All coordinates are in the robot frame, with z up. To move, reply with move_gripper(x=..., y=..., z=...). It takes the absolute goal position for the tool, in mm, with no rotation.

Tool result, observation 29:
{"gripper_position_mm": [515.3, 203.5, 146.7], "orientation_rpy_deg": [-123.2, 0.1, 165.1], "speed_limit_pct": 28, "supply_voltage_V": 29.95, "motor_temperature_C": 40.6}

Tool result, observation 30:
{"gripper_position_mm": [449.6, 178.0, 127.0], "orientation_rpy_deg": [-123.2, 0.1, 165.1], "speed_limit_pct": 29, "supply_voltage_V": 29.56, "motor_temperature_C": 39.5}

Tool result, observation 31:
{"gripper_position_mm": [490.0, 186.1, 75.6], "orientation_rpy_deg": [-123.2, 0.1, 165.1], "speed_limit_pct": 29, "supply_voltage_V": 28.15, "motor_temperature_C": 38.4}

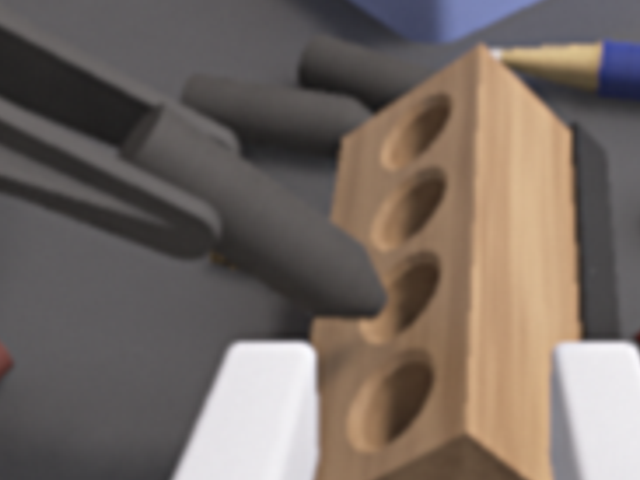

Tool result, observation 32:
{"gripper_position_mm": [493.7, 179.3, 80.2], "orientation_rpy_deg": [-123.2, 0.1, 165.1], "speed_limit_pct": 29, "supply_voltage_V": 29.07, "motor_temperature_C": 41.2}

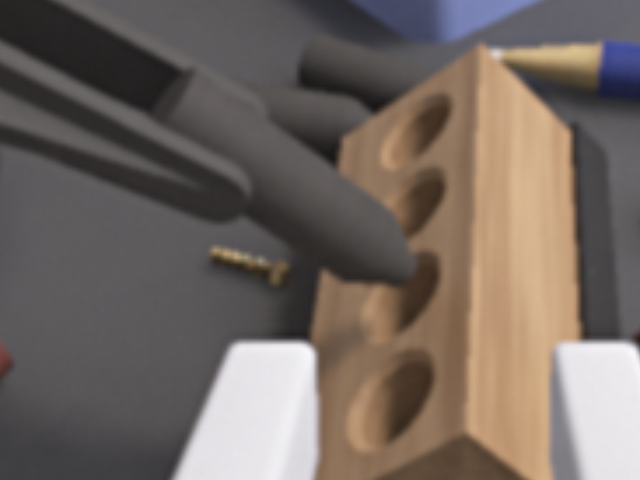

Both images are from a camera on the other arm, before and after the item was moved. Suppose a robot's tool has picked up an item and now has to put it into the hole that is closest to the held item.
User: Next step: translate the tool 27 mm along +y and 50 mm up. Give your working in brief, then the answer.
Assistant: Now at [493.7, 179.3, 80.2]
Move by [0.0, 27.0, 50.0]
x: 493.7 + 0.0 = 493.7
y: 179.3 + 27.0 = 206.3
z: 80.2 + 50.0 = 130.2
Answer: move_gripper(x=493.7, y=206.3, z=130.2)
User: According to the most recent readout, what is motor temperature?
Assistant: 41.2 C
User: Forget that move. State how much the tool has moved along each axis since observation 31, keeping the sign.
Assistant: [3.7, -6.8, 4.6]
